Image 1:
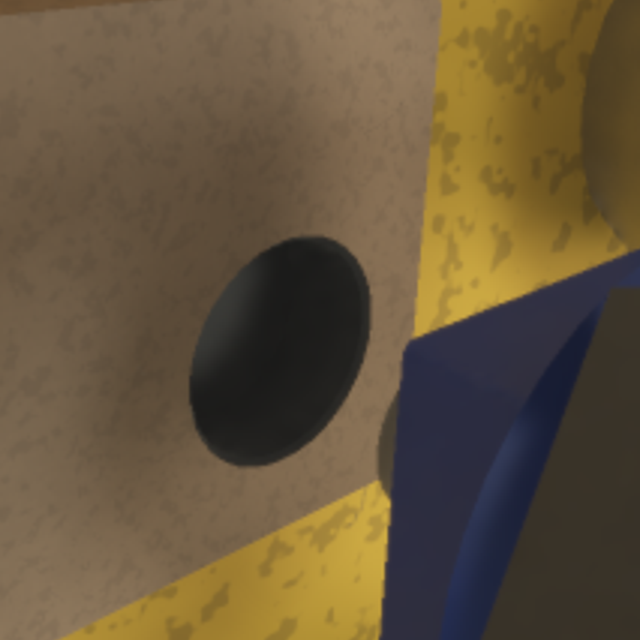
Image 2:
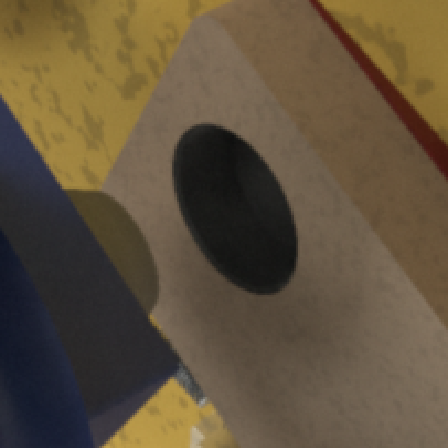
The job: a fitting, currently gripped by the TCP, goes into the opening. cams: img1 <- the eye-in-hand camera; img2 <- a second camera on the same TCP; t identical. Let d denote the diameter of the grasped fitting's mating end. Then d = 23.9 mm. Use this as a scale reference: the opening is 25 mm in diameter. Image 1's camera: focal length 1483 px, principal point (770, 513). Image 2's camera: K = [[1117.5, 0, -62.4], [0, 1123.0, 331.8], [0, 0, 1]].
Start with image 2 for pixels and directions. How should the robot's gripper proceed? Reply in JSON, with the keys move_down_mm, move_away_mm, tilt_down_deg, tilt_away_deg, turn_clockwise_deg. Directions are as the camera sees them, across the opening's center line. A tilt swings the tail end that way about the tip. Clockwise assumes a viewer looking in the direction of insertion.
{"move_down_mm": 2.2, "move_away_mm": 0.6, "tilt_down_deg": 0, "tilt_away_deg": 0, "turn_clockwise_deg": 0}
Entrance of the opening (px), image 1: (286, 353)
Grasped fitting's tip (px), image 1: (437, 423)
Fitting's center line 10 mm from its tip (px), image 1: (514, 460)
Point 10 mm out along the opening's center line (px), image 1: (357, 387)
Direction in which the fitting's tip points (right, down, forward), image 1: [-0.86, -0.39, 0.33]
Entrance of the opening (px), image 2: (231, 211)
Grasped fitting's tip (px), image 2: (116, 252)
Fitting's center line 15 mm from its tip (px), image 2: (25, 299)
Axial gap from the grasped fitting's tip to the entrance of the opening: 19.2 mm
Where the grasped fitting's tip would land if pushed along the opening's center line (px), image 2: (226, 196)
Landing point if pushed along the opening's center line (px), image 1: (299, 358)
